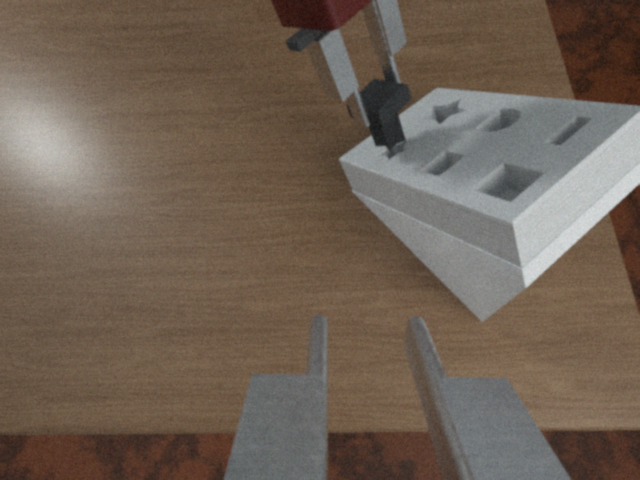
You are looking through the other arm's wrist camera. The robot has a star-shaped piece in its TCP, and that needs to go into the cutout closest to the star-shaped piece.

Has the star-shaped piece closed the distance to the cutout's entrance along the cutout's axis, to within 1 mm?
No

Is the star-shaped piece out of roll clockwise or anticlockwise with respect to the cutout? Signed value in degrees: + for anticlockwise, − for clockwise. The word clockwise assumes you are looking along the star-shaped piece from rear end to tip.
7

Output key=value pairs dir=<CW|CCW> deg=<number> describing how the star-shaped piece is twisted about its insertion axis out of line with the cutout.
dir=CCW deg=7
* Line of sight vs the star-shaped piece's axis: 54 deg
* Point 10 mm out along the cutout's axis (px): (389, 137)
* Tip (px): (390, 140)
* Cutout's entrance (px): (393, 149)

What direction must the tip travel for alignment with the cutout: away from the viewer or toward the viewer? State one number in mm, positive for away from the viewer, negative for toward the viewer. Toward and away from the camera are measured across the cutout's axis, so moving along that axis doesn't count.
-1.2
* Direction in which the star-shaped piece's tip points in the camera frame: [0.36, 0.61, 0.71]
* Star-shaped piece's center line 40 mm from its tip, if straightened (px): (372, 90)
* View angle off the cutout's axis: 63 deg

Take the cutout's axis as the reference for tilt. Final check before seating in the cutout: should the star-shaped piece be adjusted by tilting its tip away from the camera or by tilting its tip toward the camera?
It should be adjusted by tilting its tip 10° toward the camera.

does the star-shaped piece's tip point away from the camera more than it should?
yes

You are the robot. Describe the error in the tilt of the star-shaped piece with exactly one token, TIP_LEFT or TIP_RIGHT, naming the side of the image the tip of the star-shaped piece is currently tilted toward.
TIP_LEFT

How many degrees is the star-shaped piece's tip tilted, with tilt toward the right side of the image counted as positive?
-2°
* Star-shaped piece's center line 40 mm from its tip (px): (375, 93)
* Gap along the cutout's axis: 6.9 mm
